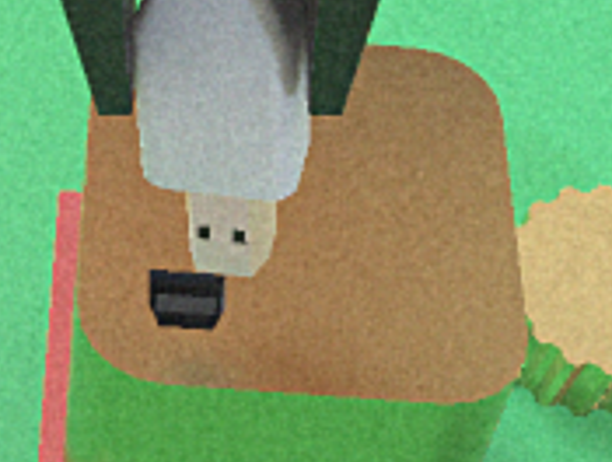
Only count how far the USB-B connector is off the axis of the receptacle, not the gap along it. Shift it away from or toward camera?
Away
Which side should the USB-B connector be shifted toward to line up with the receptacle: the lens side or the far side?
the far side
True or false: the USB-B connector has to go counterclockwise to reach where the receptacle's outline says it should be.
True.
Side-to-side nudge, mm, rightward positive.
-3.6 mm
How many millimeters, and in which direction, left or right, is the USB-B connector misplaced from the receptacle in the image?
3.6 mm, right
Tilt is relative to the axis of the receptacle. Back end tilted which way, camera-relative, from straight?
Away from the camera.
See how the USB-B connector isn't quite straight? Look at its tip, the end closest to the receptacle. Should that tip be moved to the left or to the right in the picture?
Left
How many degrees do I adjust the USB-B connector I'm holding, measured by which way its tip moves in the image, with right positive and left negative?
-9°
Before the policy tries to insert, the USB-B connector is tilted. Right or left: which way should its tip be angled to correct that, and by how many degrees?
Left, 9 degrees
